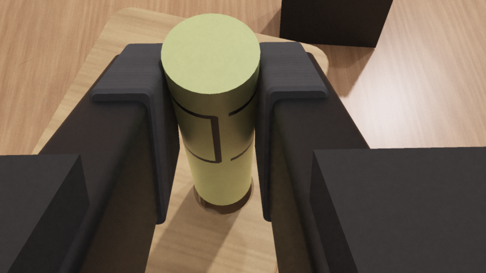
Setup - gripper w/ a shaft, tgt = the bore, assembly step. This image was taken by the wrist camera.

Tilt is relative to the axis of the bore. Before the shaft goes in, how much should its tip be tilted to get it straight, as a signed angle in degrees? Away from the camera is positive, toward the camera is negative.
-2°
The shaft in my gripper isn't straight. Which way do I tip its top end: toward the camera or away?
Away from the camera.
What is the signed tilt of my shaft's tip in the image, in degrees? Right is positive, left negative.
-2°
